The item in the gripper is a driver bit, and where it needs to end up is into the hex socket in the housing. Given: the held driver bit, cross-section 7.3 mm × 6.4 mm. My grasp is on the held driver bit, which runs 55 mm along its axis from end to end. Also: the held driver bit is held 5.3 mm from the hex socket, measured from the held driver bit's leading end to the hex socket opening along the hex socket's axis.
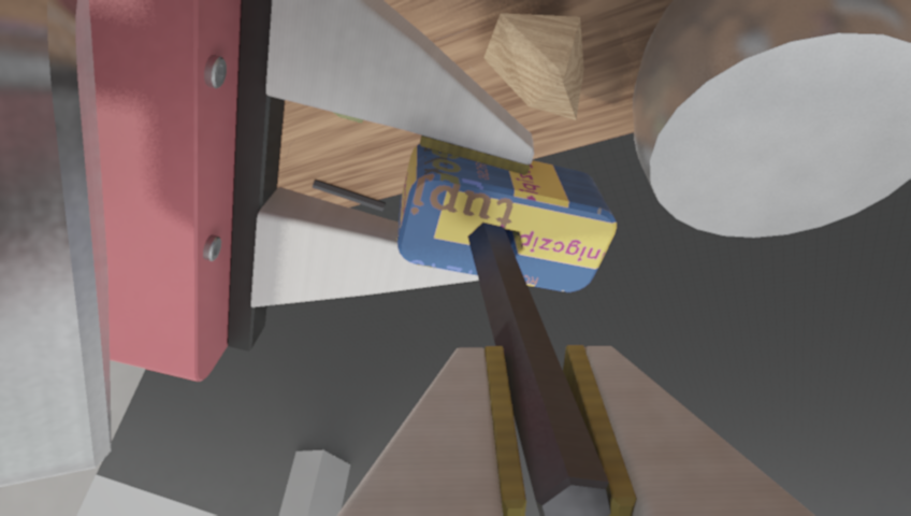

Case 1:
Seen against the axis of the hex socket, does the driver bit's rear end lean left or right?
Right
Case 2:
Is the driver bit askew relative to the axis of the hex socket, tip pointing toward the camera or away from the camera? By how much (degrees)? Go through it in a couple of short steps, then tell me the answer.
Tip at [487, 239]
50 mm back along its center line: [561, 465]
If it were straight, that would be at [535, 512]
The difference has a component of 37.6 px toward the camera
At about 6.02 px/mm, that's 37.6 / 6.02 = 6.2 mm
Its rear end leans asin(6.2 / 50) = 7° that way, so its tip points away from the camera
So: Away, 7 degrees
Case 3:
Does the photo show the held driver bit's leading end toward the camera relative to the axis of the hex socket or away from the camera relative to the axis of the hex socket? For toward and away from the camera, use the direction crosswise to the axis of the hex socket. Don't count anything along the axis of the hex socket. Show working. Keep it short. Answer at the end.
Tip at [487, 239], hex socket at [503, 245]
Gap along the axis ≈ 5.3 mm
Pushed straight in, it lands at [484, 223]
Its miss has a component of 24.7 px toward the camera
Scale that way ≈ 4.6 px/mm
Offset = 24.7 / 4.6 = 5.4 mm
So: Toward
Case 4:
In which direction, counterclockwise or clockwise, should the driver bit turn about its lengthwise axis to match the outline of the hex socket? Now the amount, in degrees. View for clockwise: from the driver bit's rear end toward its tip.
Counterclockwise, 1 degree
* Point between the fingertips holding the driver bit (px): [531, 369]
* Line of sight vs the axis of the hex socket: 34 degrees
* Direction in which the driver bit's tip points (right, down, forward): [-0.09, -0.45, 0.89]
